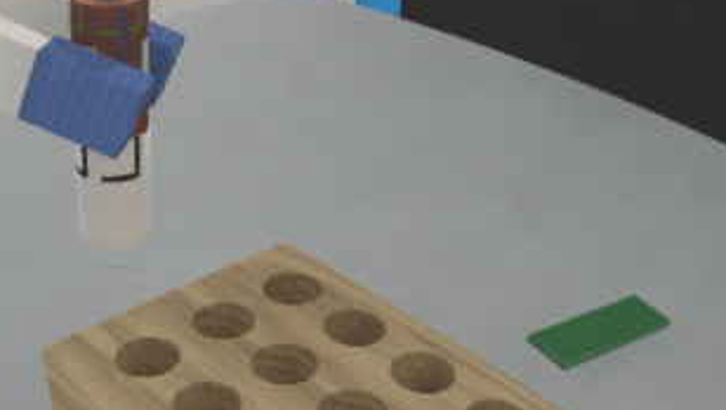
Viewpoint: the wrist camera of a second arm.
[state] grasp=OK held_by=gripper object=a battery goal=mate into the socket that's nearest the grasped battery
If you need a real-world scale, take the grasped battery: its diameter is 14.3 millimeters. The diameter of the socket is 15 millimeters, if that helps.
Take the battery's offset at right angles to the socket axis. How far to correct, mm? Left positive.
-4.2 mm

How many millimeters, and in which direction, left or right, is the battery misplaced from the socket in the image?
4.2 mm, left

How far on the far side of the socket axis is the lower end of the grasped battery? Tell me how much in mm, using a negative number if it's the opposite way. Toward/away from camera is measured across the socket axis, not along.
1.0

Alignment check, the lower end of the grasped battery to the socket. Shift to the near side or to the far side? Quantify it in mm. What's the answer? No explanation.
near side, 1.0 mm

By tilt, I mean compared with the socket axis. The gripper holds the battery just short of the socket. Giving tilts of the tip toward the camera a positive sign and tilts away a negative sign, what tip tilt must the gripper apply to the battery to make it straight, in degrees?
+2°

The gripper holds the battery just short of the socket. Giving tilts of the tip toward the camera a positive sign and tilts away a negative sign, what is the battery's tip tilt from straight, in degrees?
-2°

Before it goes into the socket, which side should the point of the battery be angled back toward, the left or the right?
It should be angled back toward the right.

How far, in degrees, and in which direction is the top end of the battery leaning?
3° to the right
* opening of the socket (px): (147, 356)
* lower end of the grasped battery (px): (115, 230)
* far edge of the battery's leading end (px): (114, 213)
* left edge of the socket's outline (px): (114, 360)
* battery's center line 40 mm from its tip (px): (109, 46)
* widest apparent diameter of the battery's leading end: 69 px
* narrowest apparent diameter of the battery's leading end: 35 px
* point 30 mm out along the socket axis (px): (137, 241)
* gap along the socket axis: 32.5 mm
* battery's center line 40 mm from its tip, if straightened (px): (98, 45)
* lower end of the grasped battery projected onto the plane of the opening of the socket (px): (128, 356)
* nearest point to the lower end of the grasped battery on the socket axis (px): (136, 230)
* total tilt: 4°
